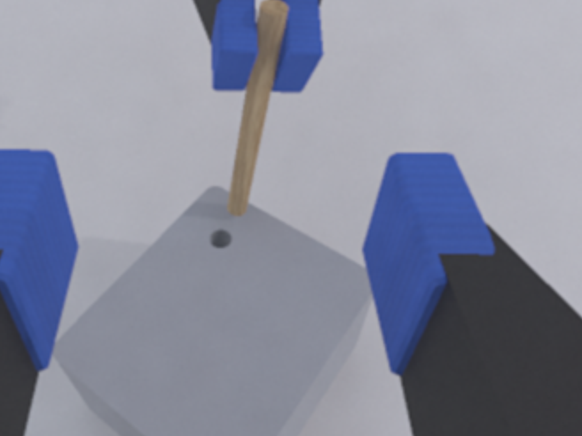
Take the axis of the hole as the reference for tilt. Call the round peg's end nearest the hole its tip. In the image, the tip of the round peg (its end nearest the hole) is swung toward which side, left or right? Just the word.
left

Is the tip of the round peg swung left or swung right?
It's swung left.

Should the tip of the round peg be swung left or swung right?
It should be swung right.

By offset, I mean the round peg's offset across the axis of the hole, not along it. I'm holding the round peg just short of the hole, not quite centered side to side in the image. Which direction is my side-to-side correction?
Leftward.

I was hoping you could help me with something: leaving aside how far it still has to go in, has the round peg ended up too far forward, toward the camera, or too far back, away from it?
back
